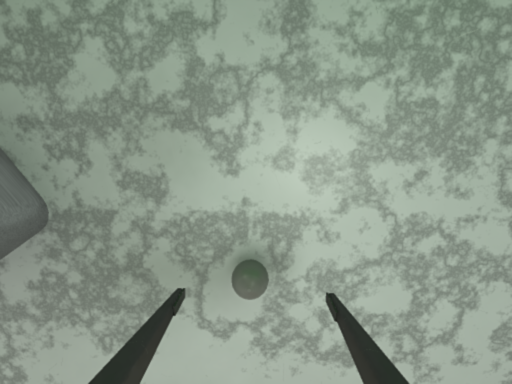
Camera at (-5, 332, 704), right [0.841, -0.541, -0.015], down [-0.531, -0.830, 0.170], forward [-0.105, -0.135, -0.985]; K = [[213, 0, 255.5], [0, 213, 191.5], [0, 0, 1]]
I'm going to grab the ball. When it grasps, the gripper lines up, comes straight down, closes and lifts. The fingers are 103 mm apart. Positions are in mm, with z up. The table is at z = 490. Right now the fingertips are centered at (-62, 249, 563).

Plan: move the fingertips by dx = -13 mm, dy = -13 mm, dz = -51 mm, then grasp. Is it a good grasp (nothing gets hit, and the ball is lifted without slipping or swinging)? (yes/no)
yes

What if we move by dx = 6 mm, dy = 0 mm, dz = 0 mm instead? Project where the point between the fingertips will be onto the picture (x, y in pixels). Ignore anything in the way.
(261, 290)

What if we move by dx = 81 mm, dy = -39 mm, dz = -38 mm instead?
(355, 256)

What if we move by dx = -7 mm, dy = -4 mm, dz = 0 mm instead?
(250, 303)

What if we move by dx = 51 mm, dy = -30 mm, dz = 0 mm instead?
(336, 292)

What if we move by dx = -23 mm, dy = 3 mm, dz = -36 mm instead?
(233, 278)

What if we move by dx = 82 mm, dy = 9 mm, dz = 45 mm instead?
(387, 257)

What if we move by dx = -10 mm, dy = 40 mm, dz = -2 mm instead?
(214, 256)

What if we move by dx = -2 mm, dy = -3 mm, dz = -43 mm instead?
(256, 267)
